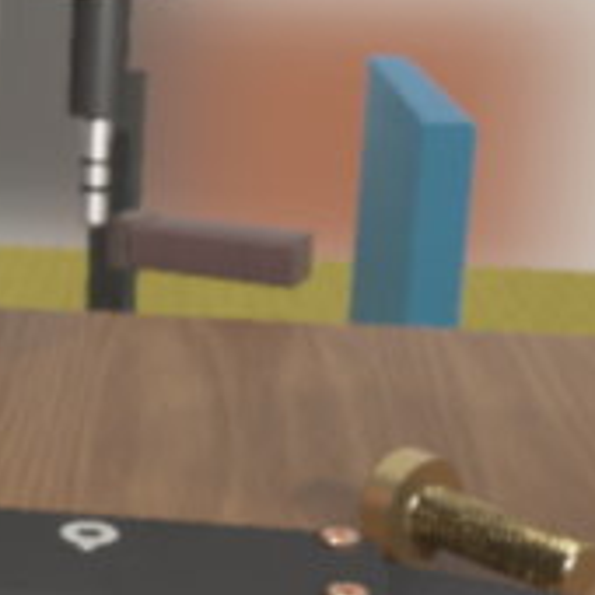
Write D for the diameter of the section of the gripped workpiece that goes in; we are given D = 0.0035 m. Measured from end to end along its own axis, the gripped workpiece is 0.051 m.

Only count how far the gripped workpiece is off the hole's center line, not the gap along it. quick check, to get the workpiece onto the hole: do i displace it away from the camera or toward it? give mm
away from the camera, 2.7 mm
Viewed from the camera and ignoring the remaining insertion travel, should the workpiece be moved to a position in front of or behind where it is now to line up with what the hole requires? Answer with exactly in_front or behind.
behind
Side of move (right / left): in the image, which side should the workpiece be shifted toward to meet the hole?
Right
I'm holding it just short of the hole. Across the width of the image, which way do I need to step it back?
To the right.
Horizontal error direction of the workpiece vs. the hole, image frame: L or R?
L
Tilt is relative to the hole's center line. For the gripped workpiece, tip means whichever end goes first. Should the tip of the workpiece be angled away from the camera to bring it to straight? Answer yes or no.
yes
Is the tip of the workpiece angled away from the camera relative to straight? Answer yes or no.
no
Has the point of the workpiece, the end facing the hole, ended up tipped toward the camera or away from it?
Toward the camera
